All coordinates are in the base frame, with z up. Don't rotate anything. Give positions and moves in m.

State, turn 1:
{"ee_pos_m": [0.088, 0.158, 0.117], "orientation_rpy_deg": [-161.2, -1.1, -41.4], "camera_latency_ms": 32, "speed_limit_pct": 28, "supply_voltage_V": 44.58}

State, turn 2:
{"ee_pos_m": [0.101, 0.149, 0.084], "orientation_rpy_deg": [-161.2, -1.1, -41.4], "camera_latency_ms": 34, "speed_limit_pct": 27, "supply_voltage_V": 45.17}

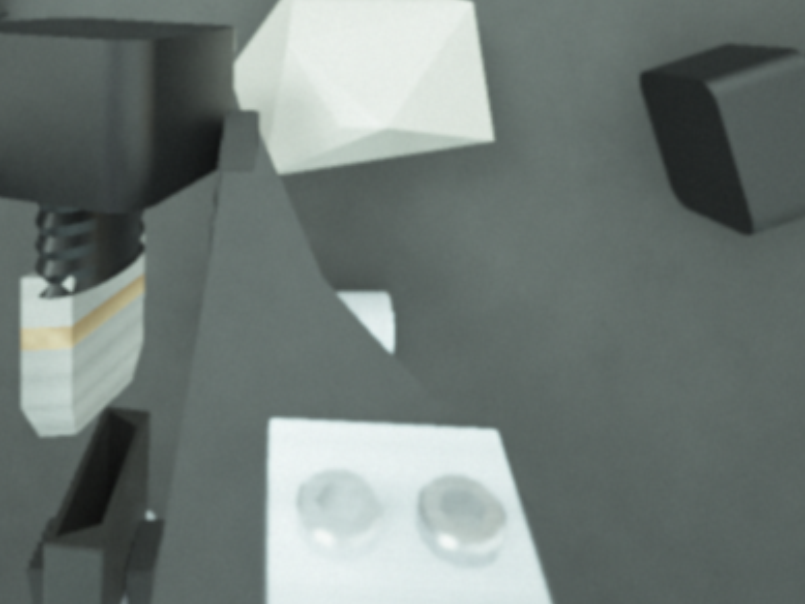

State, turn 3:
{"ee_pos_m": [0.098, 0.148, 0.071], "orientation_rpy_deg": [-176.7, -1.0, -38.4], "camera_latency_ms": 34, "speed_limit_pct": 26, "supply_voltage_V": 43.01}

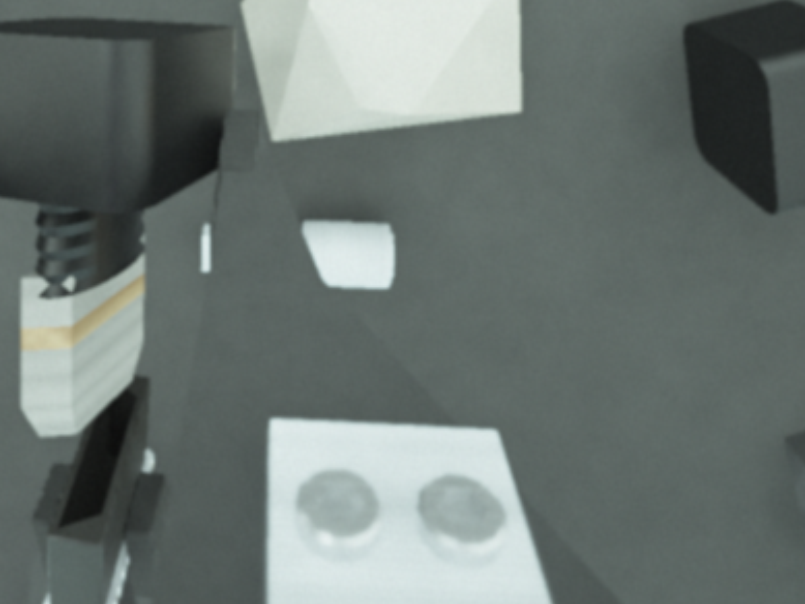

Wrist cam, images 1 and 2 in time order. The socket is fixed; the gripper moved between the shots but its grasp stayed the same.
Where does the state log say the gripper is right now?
[0.098, 0.148, 0.071]
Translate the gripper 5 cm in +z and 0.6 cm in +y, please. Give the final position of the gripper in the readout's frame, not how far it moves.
[0.098, 0.154, 0.121]
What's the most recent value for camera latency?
34 ms
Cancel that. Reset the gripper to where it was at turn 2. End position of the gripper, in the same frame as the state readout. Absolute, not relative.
[0.101, 0.149, 0.084]
